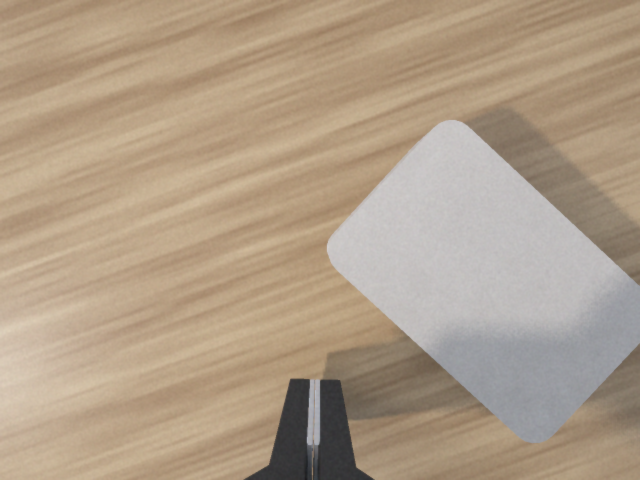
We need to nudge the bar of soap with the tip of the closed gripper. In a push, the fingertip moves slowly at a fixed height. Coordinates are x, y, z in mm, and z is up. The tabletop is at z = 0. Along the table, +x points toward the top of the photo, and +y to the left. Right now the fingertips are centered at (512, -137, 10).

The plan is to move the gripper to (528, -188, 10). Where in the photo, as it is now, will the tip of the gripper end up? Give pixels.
(485, 355)

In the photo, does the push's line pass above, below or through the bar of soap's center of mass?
Below it

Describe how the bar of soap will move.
It slides, and turns counterclockwise by about 25° (seen from above).
